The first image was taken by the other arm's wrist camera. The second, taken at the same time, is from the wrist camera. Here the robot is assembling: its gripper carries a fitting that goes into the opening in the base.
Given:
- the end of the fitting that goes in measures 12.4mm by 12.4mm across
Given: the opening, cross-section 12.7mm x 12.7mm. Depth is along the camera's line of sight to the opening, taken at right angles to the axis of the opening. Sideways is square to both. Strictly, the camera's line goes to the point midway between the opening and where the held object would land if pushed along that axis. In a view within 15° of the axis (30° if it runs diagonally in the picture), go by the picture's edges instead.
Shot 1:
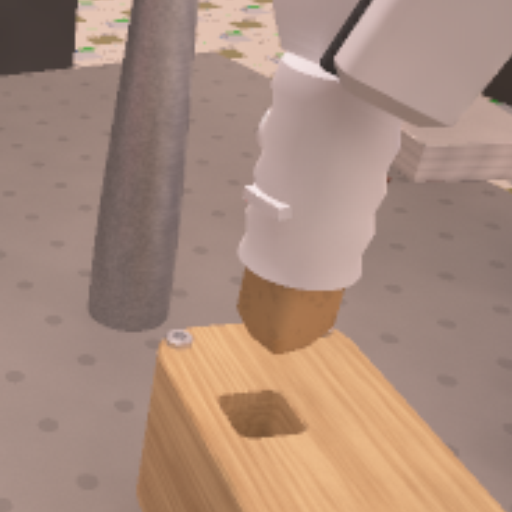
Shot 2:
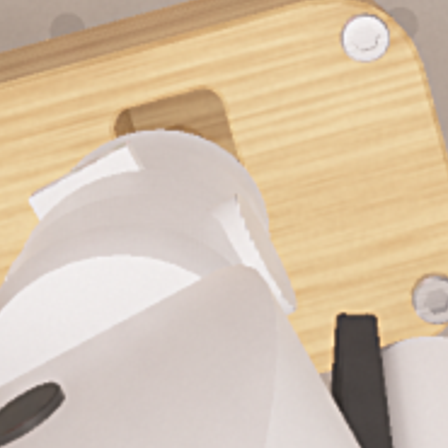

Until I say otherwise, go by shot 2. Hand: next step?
Twist the fitting 14° clockwise, as seen from its back end. Then push it straight in.

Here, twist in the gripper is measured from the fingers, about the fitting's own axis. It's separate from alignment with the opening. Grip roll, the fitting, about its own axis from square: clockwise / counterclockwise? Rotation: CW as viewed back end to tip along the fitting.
counterclockwise

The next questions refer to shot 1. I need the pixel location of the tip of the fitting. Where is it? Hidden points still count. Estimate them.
(278, 339)

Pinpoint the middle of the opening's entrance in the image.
(260, 411)

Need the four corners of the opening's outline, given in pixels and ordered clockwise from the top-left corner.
(214, 393), (278, 387), (309, 430), (241, 438)

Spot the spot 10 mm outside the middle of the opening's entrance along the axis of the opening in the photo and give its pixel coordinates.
(271, 367)

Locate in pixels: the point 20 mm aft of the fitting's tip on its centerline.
(305, 233)

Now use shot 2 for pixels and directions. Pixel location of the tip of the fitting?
(168, 191)

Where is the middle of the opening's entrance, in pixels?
(178, 153)

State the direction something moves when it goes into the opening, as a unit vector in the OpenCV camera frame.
[0.04, -0.05, 1.00]

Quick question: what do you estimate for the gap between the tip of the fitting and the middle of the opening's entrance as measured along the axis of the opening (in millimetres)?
16.1

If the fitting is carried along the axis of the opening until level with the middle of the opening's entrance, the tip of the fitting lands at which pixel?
(178, 152)

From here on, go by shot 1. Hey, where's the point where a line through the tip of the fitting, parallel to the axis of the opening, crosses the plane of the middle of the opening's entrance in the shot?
(260, 411)
